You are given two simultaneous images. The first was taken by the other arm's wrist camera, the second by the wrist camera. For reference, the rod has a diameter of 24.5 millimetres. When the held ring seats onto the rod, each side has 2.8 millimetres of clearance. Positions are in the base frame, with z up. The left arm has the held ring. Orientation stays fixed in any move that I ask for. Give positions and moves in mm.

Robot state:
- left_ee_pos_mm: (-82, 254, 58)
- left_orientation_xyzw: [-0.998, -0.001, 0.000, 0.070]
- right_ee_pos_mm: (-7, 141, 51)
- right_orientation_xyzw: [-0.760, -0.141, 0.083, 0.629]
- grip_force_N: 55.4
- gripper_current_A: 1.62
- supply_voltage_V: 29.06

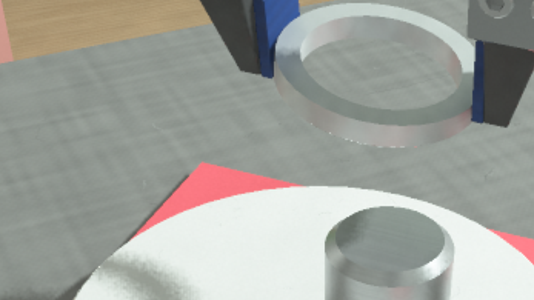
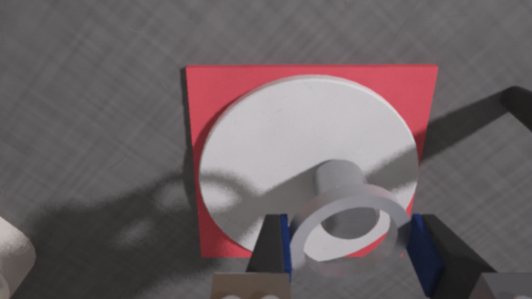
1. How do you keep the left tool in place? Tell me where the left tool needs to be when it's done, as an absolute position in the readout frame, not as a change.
(-82, 254, 58)
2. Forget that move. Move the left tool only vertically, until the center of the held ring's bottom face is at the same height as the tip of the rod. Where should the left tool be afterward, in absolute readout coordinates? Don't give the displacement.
(-82, 254, 36)
